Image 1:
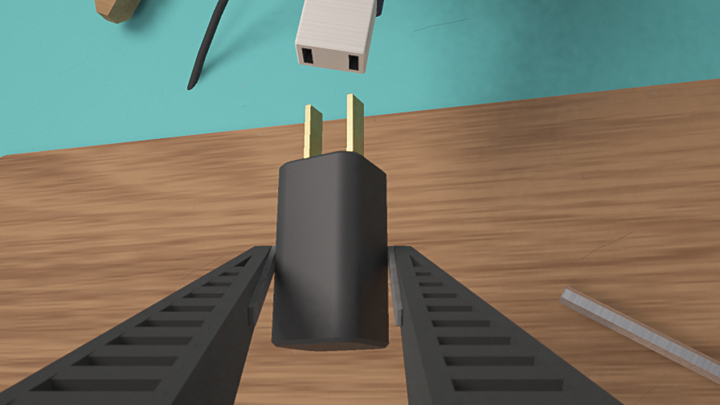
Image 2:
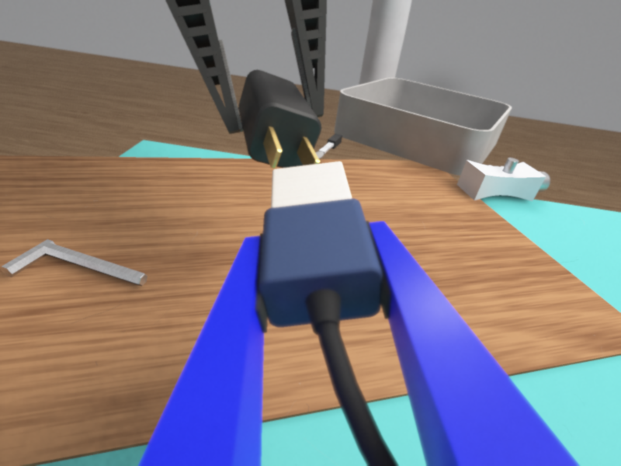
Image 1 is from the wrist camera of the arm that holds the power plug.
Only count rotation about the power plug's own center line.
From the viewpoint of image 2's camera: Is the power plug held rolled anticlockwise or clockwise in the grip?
clockwise
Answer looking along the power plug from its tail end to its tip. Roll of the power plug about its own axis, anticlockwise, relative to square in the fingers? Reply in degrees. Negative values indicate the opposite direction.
28
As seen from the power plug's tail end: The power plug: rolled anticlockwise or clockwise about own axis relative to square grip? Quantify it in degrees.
28 degrees anticlockwise
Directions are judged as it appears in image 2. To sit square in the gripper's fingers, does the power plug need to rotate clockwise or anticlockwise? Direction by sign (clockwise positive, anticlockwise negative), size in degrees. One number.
-28
